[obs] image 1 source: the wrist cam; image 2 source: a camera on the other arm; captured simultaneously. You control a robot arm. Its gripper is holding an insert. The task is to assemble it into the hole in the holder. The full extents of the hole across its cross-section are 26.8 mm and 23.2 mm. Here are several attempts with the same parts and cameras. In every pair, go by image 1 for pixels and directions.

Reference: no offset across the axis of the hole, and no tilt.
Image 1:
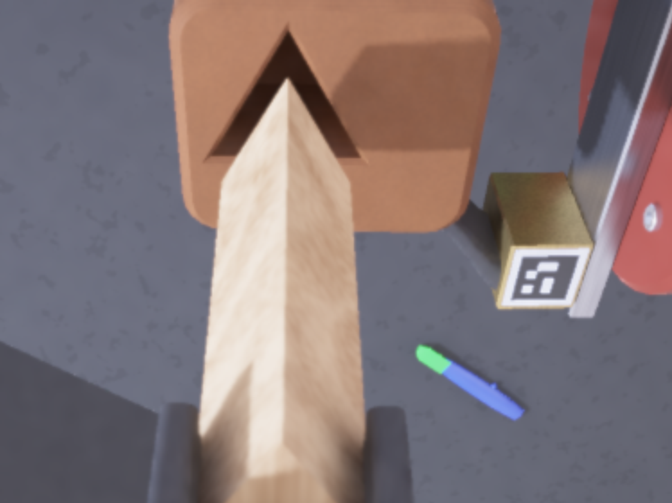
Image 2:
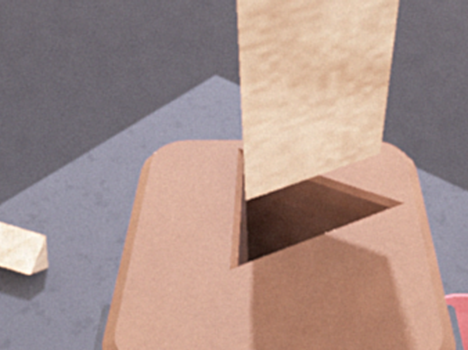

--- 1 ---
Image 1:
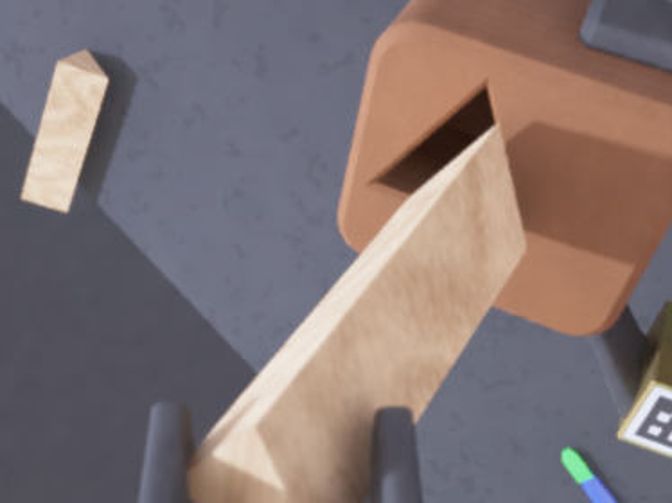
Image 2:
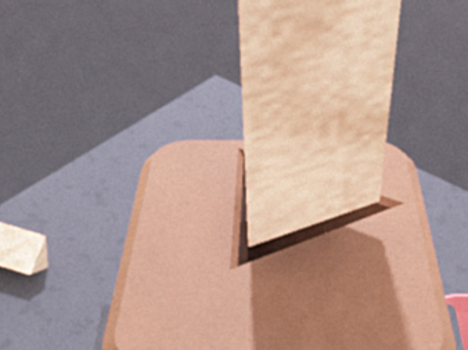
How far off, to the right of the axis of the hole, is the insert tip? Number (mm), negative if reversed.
4.1
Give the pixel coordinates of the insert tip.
[476, 192]
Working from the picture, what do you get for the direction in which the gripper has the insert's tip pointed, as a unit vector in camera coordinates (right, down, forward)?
[0.49, -0.63, 0.60]
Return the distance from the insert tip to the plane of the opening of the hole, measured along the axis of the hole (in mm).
3.4 mm

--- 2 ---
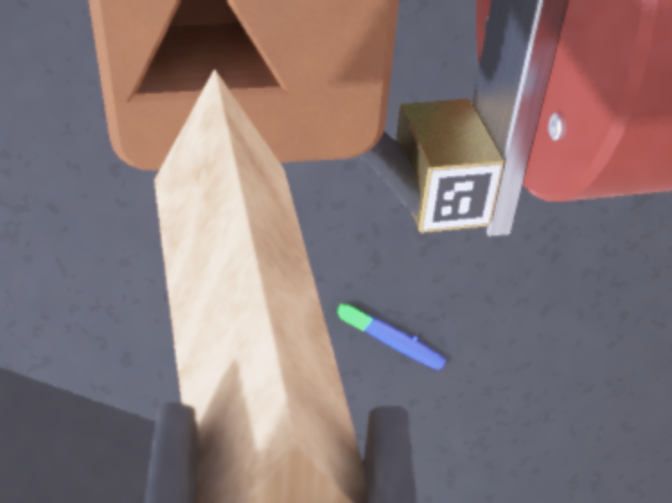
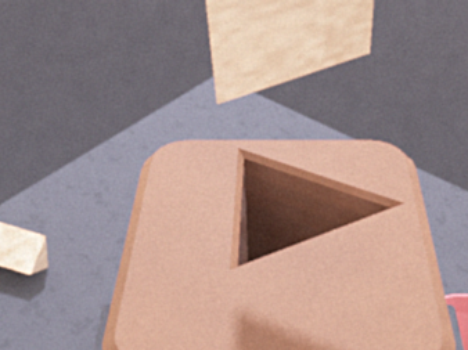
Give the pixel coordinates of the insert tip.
[218, 141]
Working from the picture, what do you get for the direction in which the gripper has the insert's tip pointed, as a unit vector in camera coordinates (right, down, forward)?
[-0.16, -0.77, 0.61]
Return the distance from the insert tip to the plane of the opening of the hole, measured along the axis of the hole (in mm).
23.5 mm

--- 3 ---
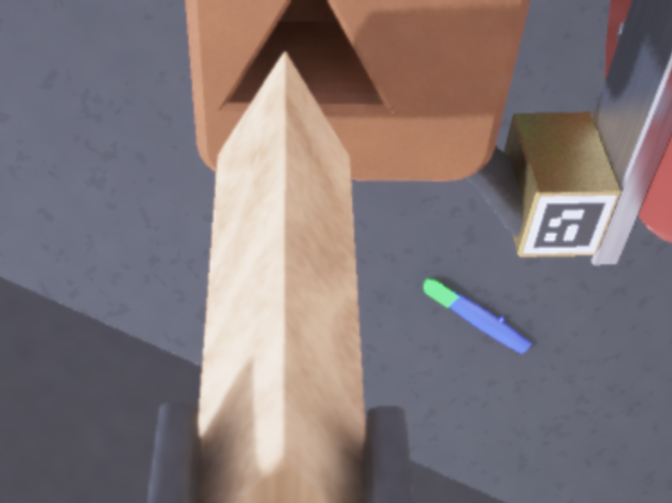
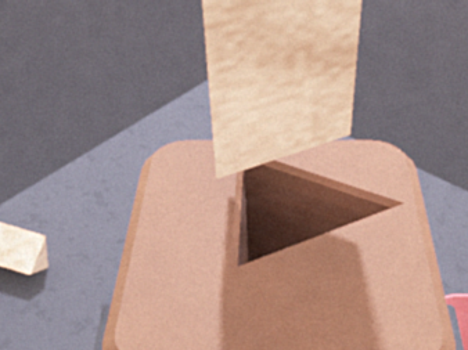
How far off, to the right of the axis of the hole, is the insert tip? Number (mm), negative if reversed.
-3.8
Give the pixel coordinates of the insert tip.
[284, 123]
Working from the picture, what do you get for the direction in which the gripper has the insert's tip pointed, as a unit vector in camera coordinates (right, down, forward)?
[0.00, -0.82, 0.58]
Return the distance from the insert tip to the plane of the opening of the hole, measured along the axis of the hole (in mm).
9.5 mm
